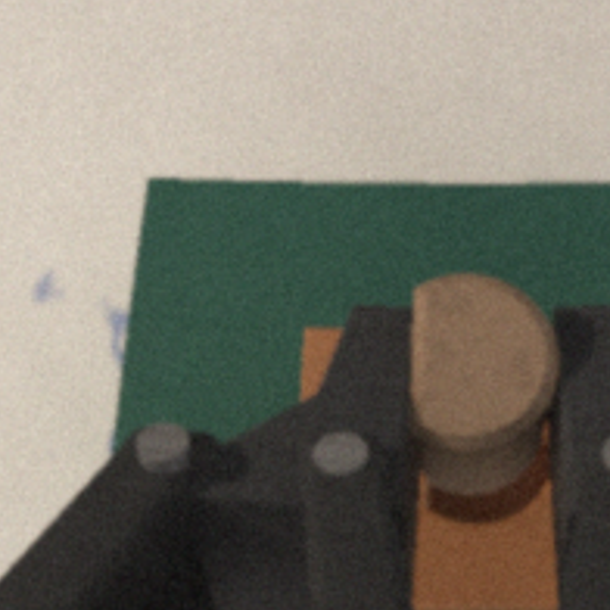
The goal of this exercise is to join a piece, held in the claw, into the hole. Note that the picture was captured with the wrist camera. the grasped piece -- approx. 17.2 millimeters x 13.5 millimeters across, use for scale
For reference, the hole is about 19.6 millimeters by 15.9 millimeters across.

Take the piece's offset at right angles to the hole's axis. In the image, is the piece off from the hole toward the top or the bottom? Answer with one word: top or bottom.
top
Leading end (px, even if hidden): [469, 424]
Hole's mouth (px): [477, 448]
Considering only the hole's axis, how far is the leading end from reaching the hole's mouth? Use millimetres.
Unclear from nearly end-on: about 2 to 18 mm. A look from the side would help.
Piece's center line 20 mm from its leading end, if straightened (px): [466, 384]
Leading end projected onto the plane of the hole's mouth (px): [471, 443]
